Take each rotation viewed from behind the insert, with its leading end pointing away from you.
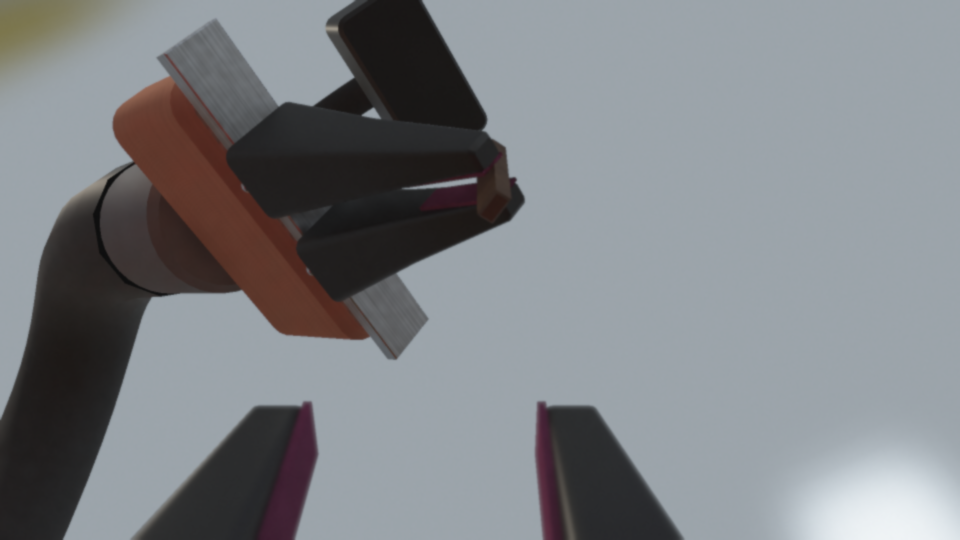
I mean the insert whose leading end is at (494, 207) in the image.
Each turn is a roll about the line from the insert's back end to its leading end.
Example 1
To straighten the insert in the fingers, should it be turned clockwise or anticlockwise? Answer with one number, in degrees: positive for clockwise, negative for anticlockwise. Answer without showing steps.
-27.0
